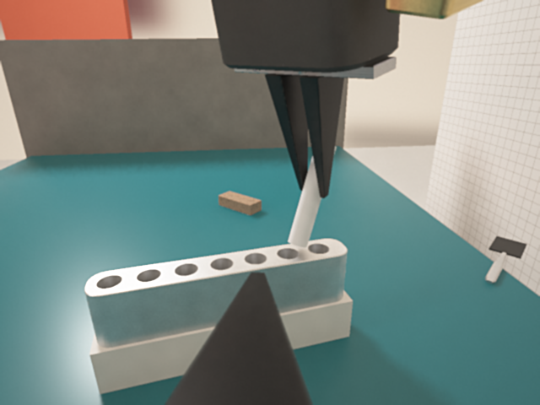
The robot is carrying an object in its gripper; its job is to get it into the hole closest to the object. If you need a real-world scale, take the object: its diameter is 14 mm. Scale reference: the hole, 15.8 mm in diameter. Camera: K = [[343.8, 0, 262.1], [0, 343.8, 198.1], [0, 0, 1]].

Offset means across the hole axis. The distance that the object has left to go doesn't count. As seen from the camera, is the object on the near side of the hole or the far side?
far

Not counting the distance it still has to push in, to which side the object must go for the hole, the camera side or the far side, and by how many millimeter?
To the camera side, 4 mm.

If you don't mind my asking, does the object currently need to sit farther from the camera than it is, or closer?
closer

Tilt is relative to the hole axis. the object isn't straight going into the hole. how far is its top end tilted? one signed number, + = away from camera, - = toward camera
+15°

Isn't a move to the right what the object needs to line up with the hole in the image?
No

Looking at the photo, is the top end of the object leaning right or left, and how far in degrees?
Right, 15°
